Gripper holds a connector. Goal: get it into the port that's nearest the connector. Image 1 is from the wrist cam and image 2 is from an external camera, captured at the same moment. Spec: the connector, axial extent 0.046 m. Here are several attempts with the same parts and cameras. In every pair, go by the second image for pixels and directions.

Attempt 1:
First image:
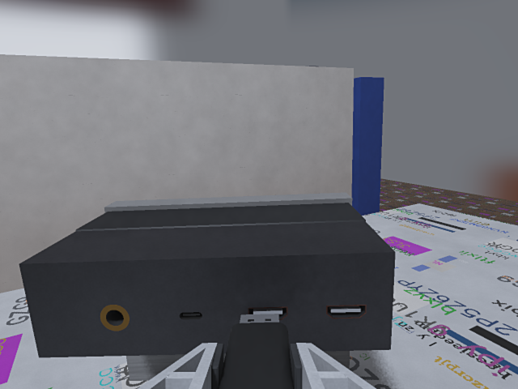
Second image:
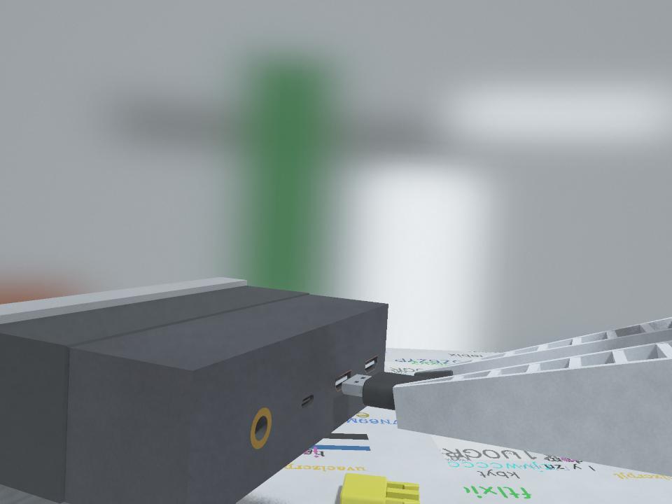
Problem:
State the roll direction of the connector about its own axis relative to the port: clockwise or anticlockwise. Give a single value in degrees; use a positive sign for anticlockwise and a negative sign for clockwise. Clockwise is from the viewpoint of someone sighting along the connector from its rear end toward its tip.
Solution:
1

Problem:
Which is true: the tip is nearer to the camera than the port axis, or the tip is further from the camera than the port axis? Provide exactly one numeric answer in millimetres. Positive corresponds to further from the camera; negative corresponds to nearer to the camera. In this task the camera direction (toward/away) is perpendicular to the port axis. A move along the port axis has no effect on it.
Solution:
-2.8

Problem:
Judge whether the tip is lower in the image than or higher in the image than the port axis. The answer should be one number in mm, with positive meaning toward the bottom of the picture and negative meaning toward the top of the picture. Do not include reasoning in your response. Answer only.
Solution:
0.9
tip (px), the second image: [348, 384]
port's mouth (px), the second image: [343, 380]
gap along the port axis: 3.4 mm

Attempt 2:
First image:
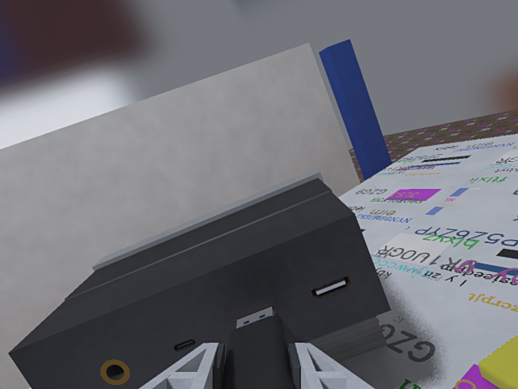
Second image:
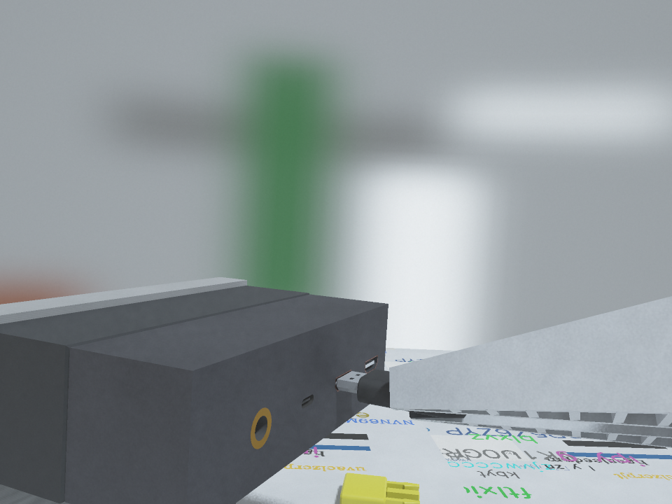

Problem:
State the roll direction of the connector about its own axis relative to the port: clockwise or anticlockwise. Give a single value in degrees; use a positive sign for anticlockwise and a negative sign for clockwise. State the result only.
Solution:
0

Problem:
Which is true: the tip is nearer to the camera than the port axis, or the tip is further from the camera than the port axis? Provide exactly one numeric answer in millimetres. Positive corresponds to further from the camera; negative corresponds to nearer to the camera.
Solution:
0.1

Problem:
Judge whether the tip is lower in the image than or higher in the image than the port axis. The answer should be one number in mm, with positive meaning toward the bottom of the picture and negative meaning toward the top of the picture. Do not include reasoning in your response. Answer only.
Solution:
-0.1
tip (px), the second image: [343, 380]
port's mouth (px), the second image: [343, 380]
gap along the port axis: 0.2 mm

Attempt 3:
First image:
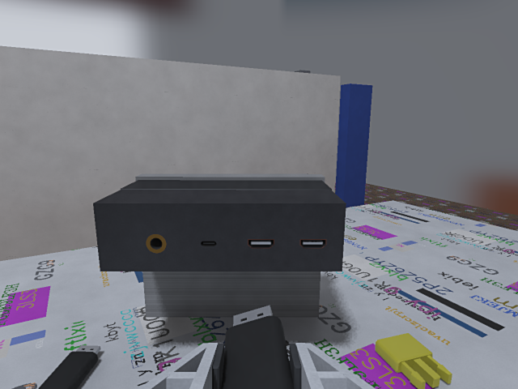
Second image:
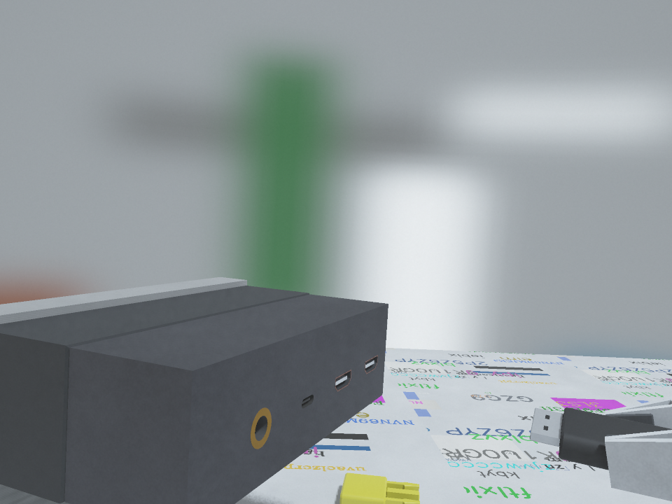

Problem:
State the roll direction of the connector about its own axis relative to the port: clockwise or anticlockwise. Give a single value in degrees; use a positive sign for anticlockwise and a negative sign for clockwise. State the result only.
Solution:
17

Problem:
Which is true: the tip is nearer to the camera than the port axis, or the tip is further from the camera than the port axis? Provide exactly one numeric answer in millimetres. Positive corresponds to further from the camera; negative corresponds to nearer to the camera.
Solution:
-2.6

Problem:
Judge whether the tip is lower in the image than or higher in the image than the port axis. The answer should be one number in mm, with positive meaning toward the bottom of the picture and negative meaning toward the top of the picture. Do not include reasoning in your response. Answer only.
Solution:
3.5
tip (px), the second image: [531, 425]
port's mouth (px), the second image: [343, 380]
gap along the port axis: 67.7 mm

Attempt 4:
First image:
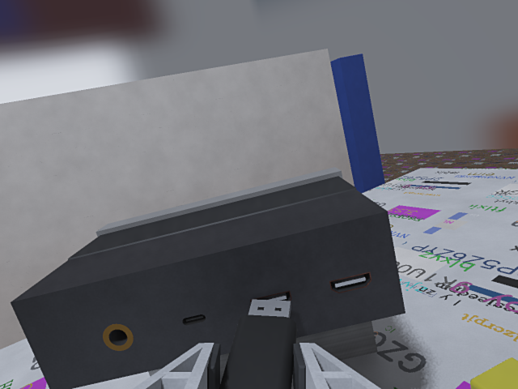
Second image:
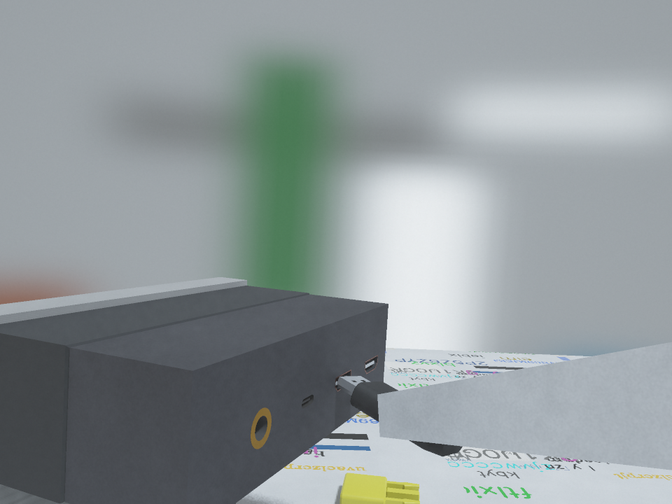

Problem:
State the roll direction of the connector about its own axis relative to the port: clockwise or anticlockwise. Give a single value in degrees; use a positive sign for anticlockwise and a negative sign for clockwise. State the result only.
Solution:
-8

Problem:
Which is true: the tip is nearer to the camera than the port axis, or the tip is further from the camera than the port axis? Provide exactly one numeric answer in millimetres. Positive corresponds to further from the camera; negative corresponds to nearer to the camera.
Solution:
0.1

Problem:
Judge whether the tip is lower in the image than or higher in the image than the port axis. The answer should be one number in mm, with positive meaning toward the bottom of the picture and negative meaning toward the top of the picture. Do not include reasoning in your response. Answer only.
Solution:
-0.1
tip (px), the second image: [347, 381]
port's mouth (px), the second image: [343, 380]
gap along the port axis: 1.7 mm

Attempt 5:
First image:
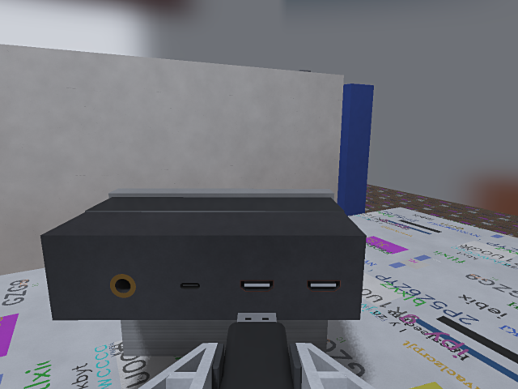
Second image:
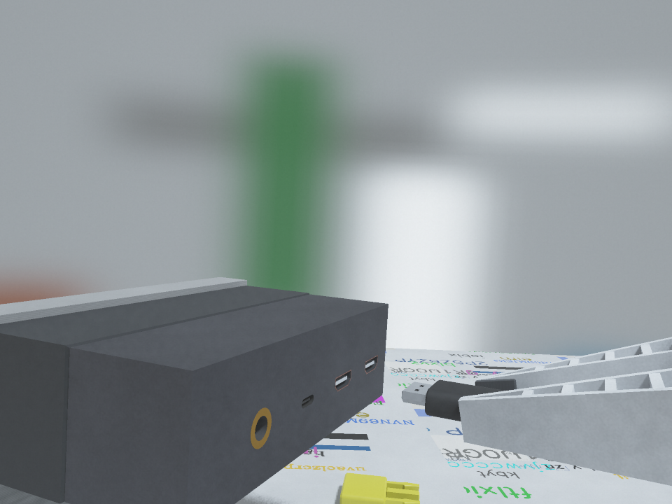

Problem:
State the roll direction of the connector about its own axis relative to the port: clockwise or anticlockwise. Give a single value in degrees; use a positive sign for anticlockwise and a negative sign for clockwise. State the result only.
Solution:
0

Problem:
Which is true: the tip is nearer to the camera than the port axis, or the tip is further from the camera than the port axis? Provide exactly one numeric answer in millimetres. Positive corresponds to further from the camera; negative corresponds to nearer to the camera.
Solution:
0.0

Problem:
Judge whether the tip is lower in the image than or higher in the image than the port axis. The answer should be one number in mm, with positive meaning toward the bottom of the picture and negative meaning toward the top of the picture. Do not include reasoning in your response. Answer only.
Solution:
0.0
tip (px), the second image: [407, 392]
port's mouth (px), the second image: [343, 380]
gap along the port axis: 24.7 mm
